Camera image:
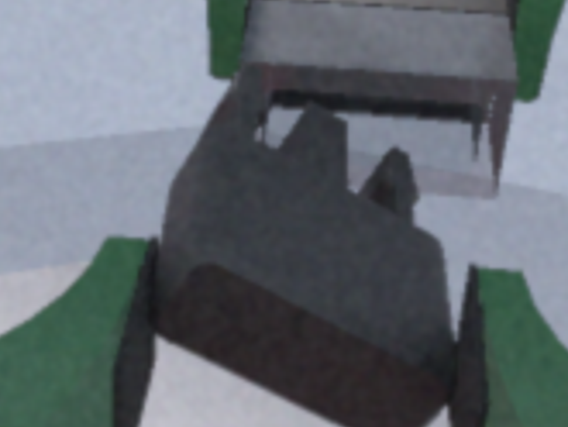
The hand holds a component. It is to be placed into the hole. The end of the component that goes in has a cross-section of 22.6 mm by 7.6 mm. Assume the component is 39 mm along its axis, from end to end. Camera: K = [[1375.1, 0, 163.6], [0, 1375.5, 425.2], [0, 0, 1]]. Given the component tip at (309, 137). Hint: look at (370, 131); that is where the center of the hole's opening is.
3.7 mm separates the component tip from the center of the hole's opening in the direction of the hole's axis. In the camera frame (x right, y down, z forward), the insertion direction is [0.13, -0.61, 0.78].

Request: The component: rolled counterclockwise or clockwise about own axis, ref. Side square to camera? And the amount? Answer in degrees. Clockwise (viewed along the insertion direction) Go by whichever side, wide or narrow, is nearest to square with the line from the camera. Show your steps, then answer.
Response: Across its tip, its midline runs from (225, 91) to (389, 181)
Square to the camera, that would run from (212, 137) to (406, 137)
So it's rolled about 31° clockwise
So: Clockwise, 31°
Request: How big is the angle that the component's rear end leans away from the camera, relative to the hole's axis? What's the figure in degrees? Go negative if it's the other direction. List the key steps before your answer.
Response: If it were straight, the component would be seen about 26° from end-on
It's seen about 28° from end-on
Its rear end leans 28 - 26 = 2° farther from the camera, so its tip points closer to the camera
So: 2
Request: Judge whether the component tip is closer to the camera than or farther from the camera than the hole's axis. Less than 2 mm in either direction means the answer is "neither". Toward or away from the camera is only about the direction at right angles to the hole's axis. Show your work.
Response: Tip at (309, 137), hole at (370, 131)
Gap along the axis ≈ 3.7 mm
Pushed straight in, it lands at (310, 121)
Its miss has a component of 7.1 px closer to the camera
Scale that way ≈ 8.61 px/mm
Offset = 7.1 / 8.61 = 0.8 mm
So: neither
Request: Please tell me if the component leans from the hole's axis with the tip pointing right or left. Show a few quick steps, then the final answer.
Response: Tip at (309, 137)
30 mm back along its center line: (305, 297)
If it were straight, that would be at (291, 290)
The difference has a component of 14.6 px right
At about 11.36 px/mm, that's 14.6 / 11.36 = 1.3 mm
Its rear end leans asin(1.3 / 30) = 2° that way, so its tip points left
So: Left
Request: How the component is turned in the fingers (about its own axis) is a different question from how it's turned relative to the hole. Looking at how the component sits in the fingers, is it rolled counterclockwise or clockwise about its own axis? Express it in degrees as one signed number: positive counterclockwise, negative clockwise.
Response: -28
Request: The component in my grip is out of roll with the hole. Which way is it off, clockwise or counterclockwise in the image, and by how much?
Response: Clockwise, by 28°.
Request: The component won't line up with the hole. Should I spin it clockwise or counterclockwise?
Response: Spin it 28° counterclockwise.
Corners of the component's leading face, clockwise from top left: (244, 61), (410, 154), (369, 208), (207, 119)
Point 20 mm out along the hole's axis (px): (366, 225)
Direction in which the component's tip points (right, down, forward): [0.09, -0.63, 0.77]
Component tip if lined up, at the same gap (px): (369, 147)
